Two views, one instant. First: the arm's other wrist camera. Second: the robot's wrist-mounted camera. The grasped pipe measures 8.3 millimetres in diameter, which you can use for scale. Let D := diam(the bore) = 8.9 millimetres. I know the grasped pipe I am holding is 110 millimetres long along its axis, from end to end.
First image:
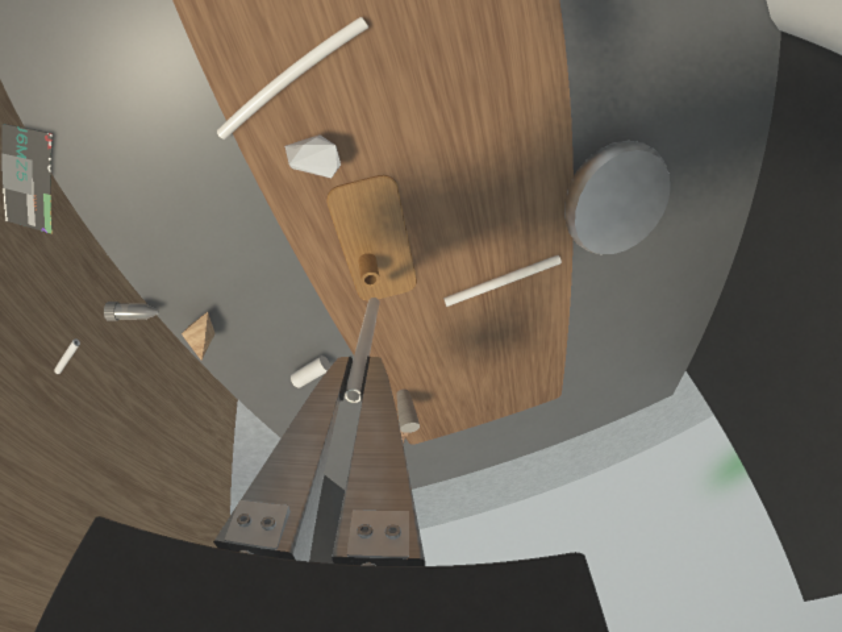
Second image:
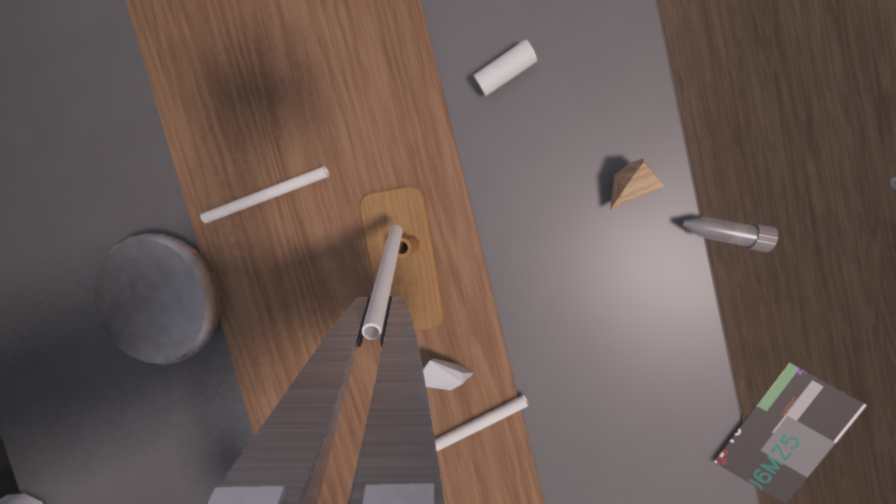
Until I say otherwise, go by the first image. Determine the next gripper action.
Swing the grasped pipe's tail end 9 degrees right and 20 degrees away from the camera, pivoting on its leading end. Move the grasped pipe 12 mm toward the camera. Then guide it straight in.
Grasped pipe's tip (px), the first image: (373, 302)
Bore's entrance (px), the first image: (370, 280)
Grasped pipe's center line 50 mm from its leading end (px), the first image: (366, 335)
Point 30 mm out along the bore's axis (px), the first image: (374, 308)
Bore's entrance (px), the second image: (401, 247)
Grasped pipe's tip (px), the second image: (396, 230)
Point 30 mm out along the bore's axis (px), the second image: (388, 252)
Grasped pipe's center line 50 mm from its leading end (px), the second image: (387, 266)
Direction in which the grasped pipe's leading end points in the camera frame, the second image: [-0.02, -0.43, 0.90]
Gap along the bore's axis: 11 mm
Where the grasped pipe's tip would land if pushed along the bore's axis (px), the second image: (400, 229)
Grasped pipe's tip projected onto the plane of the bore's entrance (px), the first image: (372, 292)
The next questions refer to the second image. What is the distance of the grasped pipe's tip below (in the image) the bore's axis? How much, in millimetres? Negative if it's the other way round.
-12
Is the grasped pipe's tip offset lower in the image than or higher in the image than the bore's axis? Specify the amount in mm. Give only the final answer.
Higher, 12 mm
